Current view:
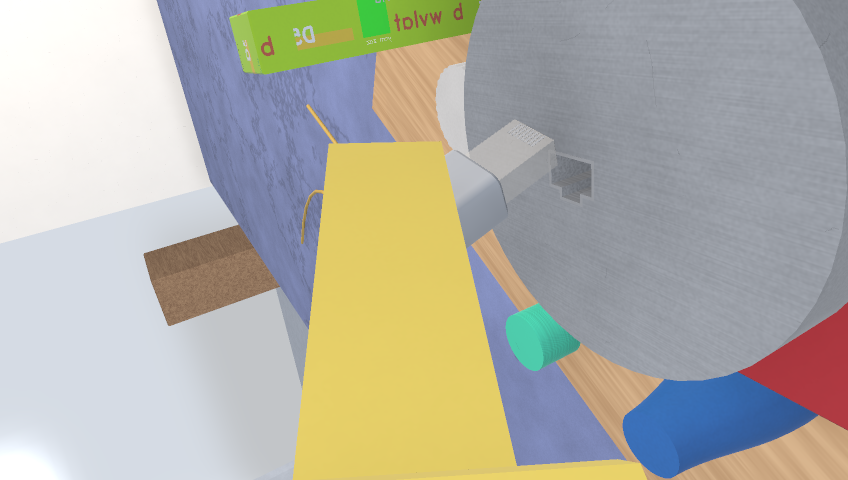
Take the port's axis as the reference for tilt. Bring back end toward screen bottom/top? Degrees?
Toward screen top, 17°
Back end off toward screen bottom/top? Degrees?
Toward screen bottom, 17°
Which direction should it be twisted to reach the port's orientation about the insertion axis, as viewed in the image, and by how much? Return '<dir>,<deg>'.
counterclockwise,14
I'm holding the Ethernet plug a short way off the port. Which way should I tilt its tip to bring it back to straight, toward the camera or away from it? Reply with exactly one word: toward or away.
away
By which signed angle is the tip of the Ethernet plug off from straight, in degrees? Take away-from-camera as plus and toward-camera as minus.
-9°
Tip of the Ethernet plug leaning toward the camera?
Yes
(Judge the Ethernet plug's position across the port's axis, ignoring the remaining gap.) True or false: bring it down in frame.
True
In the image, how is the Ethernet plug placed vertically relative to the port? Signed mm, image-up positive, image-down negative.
+9 mm
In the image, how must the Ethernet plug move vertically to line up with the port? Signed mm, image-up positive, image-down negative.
-9 mm
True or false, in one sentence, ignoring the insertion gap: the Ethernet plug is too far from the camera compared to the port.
True, it is too far from the camera.
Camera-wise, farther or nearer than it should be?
Farther
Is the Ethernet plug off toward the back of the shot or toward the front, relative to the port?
Toward the back
